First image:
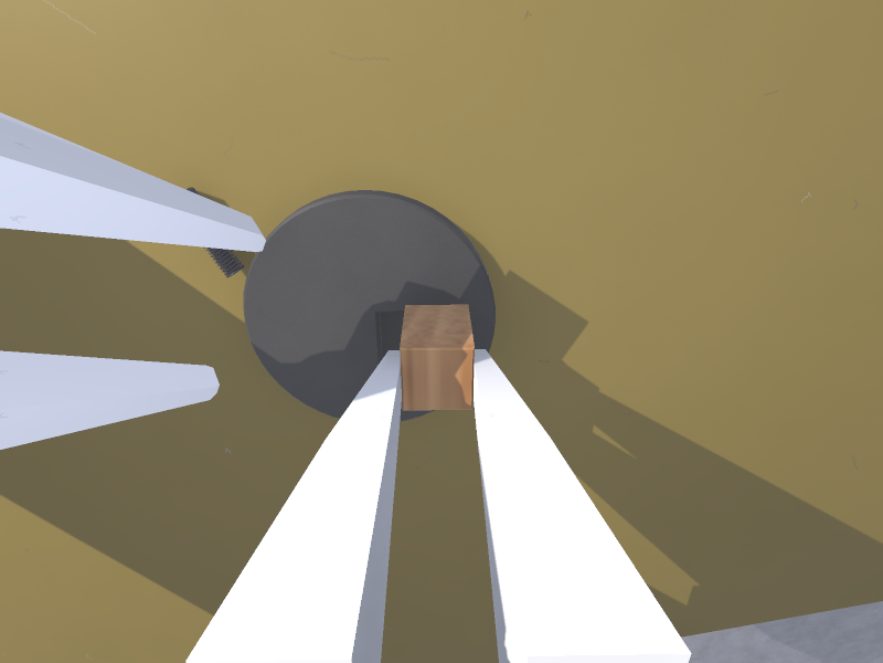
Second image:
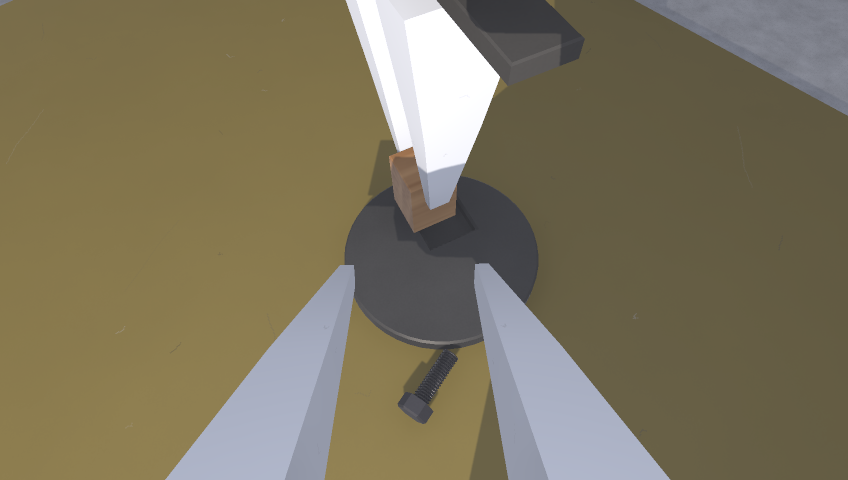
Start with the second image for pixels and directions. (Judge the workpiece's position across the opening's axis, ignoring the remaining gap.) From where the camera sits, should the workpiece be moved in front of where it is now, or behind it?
in front
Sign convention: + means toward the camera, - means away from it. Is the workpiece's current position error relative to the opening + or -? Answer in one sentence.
The error is -.
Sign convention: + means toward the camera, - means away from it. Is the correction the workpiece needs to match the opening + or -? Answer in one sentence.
The correction is +.
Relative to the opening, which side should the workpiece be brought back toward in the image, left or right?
Right
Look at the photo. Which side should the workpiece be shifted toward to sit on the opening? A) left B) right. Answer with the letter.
B
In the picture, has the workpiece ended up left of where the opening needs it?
Yes
